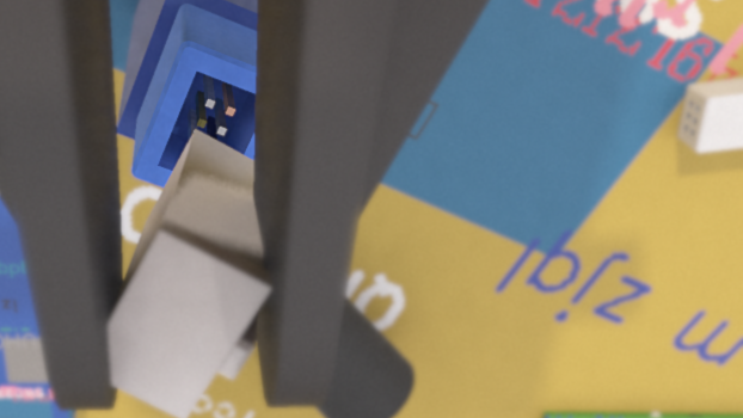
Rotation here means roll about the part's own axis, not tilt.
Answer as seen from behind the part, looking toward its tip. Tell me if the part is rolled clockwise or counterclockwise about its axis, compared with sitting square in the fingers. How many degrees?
clockwise, 28°
